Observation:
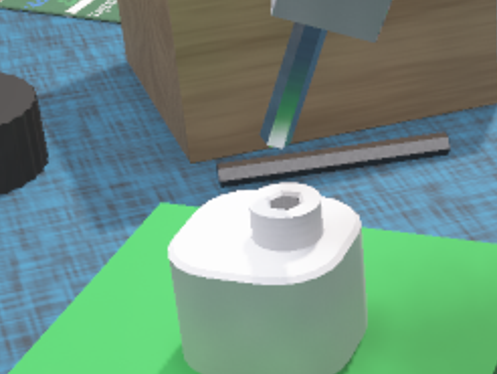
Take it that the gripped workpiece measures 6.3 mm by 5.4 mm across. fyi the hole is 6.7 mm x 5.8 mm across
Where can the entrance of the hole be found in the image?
(284, 200)
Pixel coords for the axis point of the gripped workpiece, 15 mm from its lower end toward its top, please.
(294, 79)
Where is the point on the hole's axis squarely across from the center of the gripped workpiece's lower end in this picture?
(280, 153)
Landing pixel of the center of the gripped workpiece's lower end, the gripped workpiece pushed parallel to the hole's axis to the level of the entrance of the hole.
(279, 185)
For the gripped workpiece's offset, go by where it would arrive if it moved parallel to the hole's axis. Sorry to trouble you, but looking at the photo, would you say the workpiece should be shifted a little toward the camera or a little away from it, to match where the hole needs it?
toward
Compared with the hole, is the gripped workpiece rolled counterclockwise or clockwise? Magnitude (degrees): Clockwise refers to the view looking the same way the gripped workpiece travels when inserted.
Can't tell exactly from this view: probably between 1.0 degrees clockwise and 28.0 degrees counterclockwise. I'd look again from closer, or from another side.
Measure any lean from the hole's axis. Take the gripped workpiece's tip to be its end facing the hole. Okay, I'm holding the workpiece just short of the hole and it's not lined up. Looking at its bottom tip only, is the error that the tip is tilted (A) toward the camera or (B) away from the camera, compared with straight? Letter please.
B
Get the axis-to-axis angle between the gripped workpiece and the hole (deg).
21.9
